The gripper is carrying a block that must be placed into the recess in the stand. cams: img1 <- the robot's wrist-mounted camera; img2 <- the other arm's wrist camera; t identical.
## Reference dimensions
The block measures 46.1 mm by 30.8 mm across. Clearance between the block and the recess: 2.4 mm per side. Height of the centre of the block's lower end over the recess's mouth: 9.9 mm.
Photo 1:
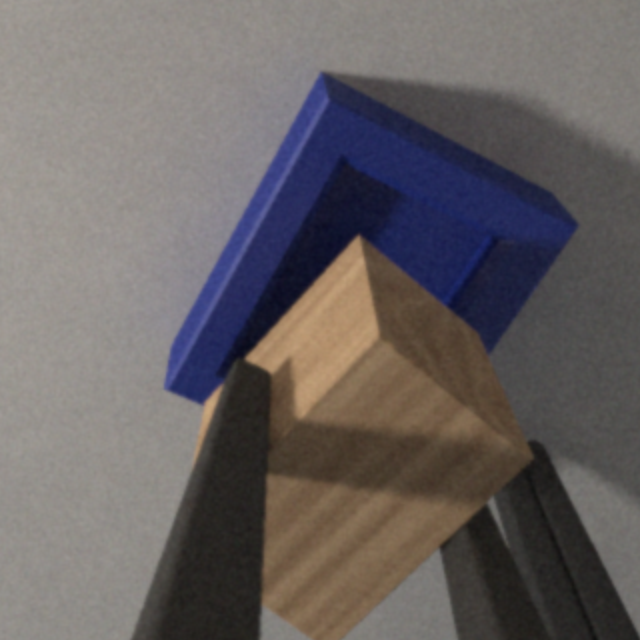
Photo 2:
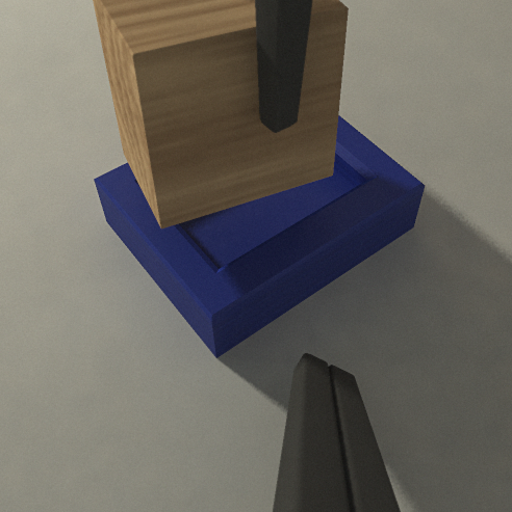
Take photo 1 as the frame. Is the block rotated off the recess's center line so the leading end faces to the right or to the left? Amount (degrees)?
Right, 1.3°
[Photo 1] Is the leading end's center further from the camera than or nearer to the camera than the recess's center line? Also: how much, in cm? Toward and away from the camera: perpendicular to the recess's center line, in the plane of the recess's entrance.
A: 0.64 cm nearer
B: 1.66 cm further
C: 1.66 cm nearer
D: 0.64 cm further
D
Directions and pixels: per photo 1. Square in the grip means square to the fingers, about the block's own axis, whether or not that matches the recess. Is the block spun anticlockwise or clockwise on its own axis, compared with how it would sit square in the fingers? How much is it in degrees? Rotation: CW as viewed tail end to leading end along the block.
Clockwise, 12.4°
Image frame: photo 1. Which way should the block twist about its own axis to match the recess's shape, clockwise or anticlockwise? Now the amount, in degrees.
Anticlockwise, 12.4°
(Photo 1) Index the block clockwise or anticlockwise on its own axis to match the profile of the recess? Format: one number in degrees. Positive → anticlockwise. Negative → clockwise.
12.4
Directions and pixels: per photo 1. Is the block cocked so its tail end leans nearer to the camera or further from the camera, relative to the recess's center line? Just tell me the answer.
Nearer
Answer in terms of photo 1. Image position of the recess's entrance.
(361, 310)
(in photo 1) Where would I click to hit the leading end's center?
(339, 367)
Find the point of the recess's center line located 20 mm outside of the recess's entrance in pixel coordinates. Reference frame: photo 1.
(371, 360)
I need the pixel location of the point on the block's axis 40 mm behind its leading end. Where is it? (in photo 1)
(350, 479)
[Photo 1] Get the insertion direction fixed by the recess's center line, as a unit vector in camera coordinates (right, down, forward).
[-0.04, -0.39, 0.92]
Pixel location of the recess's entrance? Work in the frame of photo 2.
(257, 178)
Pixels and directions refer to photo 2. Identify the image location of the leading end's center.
(227, 165)
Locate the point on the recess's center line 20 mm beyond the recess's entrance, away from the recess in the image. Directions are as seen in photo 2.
(256, 124)
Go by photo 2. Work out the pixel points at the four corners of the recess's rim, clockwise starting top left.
(144, 181), (289, 107), (368, 175), (218, 264)
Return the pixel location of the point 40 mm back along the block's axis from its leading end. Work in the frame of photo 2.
(218, 23)
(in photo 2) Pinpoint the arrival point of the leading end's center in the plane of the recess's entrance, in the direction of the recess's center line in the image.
(228, 190)
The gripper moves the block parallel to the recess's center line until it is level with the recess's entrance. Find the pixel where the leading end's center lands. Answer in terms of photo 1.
(335, 342)
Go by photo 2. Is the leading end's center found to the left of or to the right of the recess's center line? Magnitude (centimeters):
Left, 0.79 cm
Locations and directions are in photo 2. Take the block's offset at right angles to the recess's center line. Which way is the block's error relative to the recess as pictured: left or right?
Left
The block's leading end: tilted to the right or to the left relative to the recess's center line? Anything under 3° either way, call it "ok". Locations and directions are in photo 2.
ok
